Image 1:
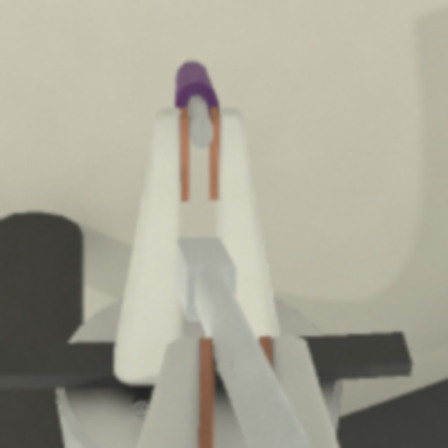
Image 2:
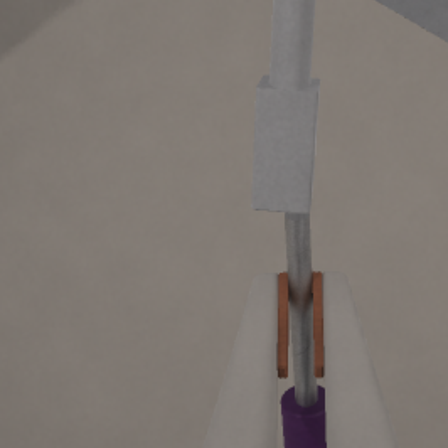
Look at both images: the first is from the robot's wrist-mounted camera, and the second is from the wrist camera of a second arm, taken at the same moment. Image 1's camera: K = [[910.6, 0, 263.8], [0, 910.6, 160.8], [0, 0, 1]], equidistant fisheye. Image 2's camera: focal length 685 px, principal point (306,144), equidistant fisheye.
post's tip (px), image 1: (201,132)
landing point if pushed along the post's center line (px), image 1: (197,247)
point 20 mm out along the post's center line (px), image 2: (292,119)
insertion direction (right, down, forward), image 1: [-0.09, -0.17, 0.98]
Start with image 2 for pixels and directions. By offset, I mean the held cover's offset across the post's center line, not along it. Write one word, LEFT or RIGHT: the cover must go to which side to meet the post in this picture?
RIGHT
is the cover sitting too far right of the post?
no
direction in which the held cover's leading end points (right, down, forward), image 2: [-0.06, 0.96, 0.28]
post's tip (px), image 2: (296,214)
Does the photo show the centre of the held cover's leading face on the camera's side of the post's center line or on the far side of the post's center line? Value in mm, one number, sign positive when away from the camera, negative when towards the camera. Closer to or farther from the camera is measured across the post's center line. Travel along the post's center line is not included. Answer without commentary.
-25.7
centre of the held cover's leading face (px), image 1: (198,262)
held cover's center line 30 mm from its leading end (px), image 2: (293,17)
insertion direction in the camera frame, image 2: [0.04, 0.97, 0.26]
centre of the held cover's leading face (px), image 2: (283,200)
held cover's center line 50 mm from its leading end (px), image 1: (238,356)
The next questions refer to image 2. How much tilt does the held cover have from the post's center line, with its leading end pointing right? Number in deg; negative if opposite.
-6
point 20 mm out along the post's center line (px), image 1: (203,147)
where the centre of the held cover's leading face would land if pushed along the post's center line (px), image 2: (287,268)
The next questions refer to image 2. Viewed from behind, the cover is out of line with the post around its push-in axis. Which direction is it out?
Clockwise
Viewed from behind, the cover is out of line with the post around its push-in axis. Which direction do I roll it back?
Counterclockwise
